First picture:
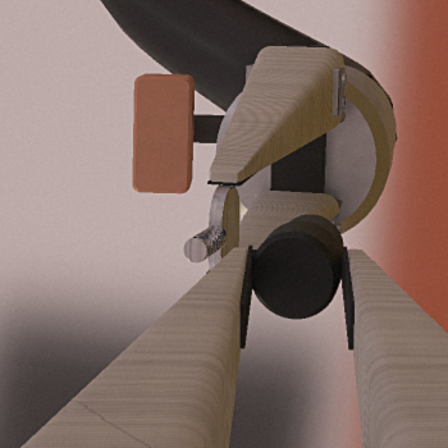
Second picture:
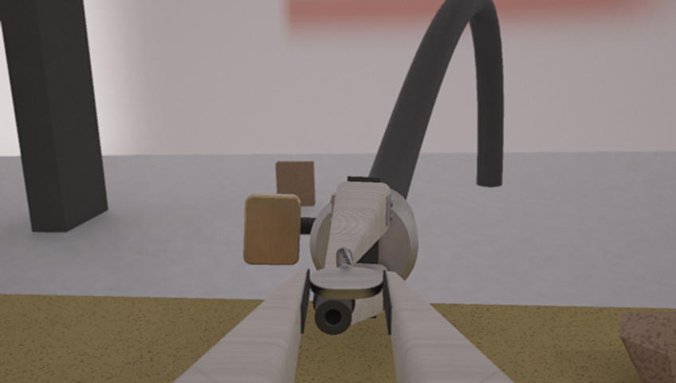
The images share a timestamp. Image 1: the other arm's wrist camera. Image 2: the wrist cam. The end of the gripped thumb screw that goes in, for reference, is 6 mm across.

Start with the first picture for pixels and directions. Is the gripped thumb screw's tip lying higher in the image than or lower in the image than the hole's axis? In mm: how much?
lower, 3.2 mm

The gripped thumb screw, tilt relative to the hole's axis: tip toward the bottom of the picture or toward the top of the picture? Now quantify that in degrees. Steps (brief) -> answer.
Tip at x=195, y=250
30 mm back along its center line: x=230, y=227
If it were straight, that would be at x=226, y=222
The difference has a component of 4.6 px toward the bottom of the picture
At about 3.78 px/mm, that's 4.6 / 3.78 = 1.2 mm
Its back end leans asin(1.2 / 30) = 2° that way, so its tip points toward the top of the picture
So: up, 2°

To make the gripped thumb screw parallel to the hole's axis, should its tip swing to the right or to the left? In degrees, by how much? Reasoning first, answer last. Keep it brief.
Tip at x=195, y=250
30 mm back along its center line: x=230, y=227
If it were straight, that would be at x=226, y=222
The difference has a component of 4.6 px to the right
At about 3.76 px/mm, that's 4.6 / 3.76 = 1.2 mm
Its back end leans asin(1.2 / 30) = 2° that way, so its tip points to the left
So: right, 2°
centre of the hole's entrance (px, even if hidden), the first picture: x=311, y=246
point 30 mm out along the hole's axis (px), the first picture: x=328, y=217
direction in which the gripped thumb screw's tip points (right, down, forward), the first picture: [-0.21, 0.07, -0.98]
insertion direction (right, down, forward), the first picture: [-0.17, 0.11, -0.98]
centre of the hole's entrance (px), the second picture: x=333, y=317
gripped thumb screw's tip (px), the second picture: x=344, y=254
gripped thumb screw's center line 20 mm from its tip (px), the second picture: x=345, y=277
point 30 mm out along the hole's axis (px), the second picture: x=330, y=358
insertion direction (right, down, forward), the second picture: [0.02, -0.22, 0.98]
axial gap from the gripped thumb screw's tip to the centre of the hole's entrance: 4.8 mm
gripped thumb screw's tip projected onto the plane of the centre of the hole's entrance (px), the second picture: x=344, y=249
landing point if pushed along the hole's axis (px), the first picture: x=189, y=255
